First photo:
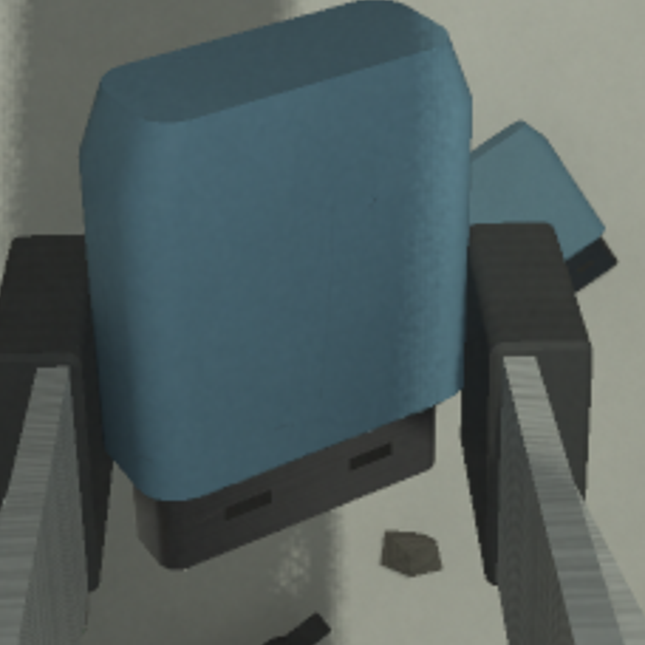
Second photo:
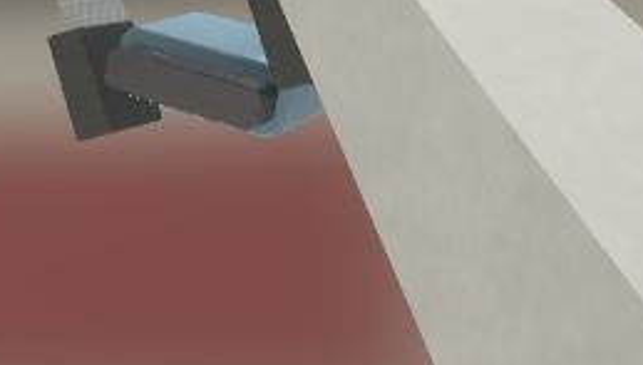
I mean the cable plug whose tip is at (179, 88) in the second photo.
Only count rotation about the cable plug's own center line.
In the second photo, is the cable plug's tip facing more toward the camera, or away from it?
toward
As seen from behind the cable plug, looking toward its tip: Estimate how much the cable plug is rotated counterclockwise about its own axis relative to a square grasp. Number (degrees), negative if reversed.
30
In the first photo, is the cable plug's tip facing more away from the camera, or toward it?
away
